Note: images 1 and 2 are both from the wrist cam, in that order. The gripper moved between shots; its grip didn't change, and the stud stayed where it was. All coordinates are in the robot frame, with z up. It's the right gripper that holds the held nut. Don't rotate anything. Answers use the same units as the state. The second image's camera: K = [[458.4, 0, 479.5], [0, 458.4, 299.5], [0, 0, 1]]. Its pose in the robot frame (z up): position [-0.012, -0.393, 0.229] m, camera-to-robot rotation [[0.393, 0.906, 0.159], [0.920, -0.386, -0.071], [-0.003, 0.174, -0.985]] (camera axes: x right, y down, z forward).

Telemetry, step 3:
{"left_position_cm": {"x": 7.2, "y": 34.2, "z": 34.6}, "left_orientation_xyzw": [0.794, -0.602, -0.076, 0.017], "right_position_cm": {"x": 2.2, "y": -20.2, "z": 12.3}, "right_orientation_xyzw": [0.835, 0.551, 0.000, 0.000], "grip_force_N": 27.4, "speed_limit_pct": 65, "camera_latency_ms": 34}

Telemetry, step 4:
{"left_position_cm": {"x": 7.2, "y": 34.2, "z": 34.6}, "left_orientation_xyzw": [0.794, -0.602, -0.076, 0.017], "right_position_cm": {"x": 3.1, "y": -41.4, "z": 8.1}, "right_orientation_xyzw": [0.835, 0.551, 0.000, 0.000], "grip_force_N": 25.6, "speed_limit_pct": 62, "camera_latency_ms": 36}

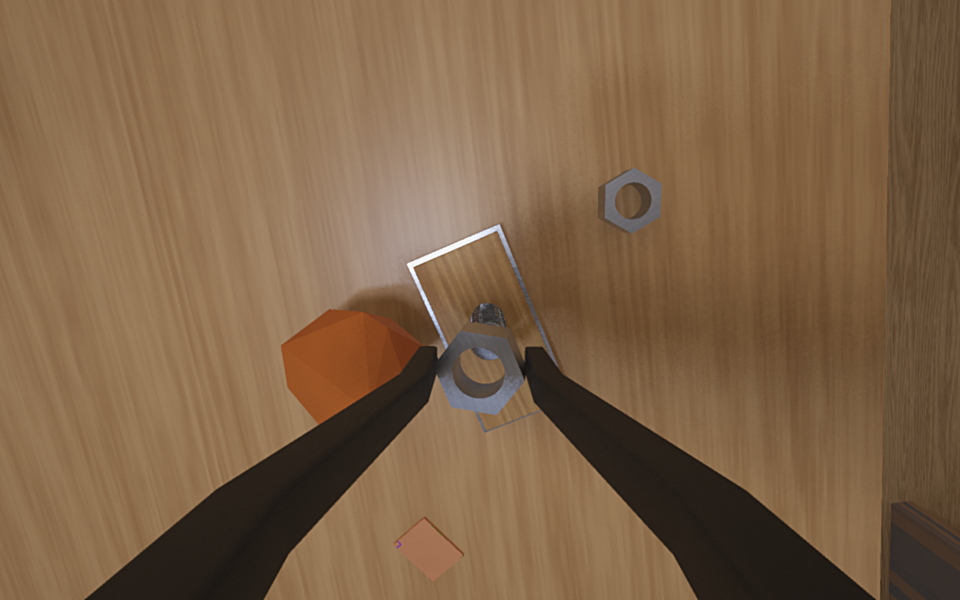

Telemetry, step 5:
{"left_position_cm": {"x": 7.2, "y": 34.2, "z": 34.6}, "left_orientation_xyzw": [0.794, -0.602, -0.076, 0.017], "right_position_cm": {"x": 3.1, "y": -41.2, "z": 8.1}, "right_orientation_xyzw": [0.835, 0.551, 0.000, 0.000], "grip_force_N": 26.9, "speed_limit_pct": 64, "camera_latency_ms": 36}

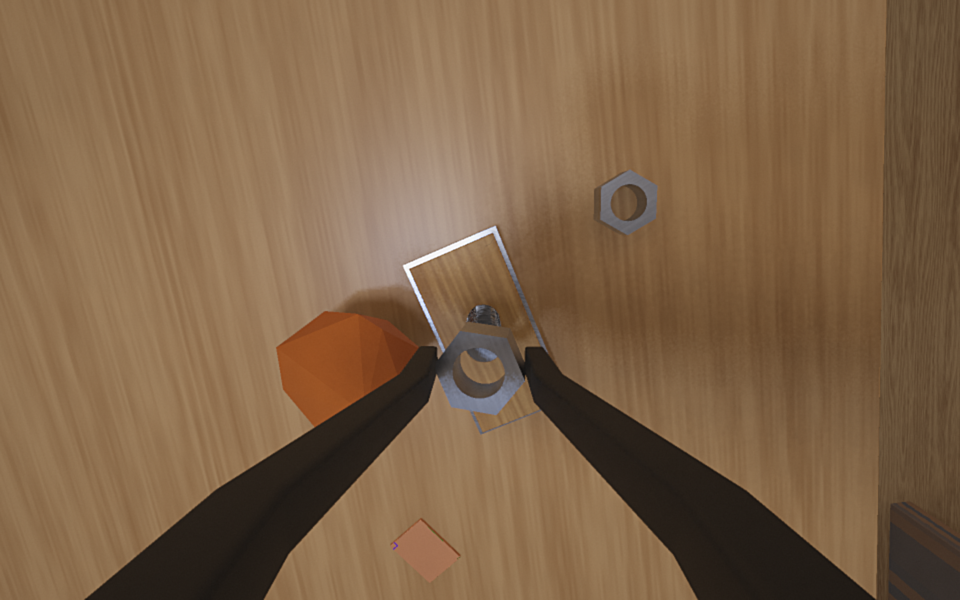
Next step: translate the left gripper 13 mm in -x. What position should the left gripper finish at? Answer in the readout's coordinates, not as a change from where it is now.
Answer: {"x": 5.9, "y": 34.2, "z": 34.6}
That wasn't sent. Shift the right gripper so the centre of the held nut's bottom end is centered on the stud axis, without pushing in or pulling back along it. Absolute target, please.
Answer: {"x": 3.1, "y": -41.2, "z": 8.1}
